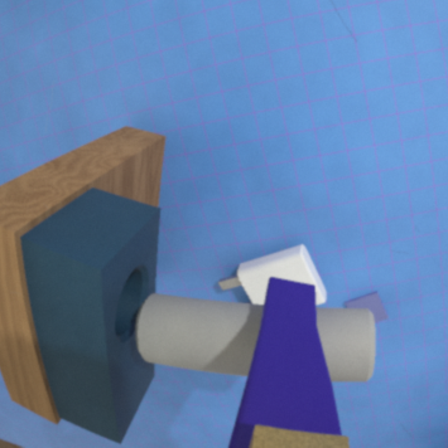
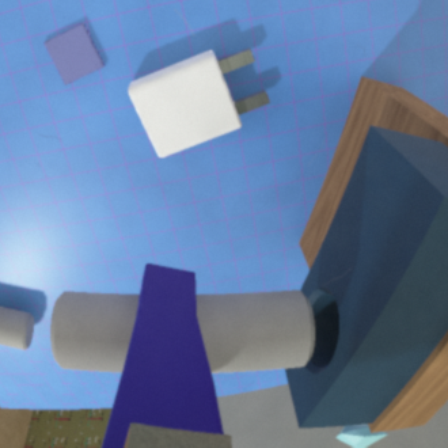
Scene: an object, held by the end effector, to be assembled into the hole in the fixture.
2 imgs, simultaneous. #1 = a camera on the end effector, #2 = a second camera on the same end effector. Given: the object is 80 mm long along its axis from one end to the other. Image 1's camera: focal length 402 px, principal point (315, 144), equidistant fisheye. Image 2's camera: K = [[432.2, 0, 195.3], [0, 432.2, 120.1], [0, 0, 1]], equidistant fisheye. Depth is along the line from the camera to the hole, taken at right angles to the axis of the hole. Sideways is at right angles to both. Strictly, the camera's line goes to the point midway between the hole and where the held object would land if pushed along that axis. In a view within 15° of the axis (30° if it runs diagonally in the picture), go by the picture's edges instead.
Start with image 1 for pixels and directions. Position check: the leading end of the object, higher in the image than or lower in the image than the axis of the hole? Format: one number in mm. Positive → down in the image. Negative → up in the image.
6
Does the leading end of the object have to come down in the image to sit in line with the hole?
no
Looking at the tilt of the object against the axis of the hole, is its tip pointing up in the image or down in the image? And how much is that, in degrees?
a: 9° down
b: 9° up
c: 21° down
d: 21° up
a
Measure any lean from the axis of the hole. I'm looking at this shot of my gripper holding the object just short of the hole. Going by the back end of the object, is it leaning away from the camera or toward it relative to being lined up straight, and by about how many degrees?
Toward the camera, 9°
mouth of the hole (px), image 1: (132, 303)
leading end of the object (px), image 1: (148, 327)
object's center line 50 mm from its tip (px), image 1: (283, 342)
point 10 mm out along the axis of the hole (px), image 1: (157, 312)
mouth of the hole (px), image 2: (317, 330)
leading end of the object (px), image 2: (304, 327)
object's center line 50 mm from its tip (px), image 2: (151, 334)
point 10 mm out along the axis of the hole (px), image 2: (291, 329)
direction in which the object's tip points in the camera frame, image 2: [1.00, 0.00, 0.04]
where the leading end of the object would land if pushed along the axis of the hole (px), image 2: (326, 328)
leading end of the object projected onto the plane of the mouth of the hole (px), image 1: (128, 320)
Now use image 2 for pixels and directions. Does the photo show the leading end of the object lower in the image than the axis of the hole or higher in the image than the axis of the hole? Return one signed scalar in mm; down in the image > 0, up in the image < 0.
-1
